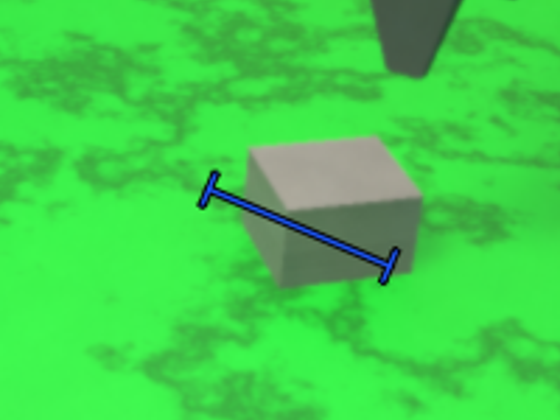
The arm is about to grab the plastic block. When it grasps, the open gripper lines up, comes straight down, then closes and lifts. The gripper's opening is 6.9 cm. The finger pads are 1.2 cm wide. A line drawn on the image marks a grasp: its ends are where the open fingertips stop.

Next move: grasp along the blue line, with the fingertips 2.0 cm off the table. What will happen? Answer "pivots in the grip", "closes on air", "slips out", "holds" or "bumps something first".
slips out
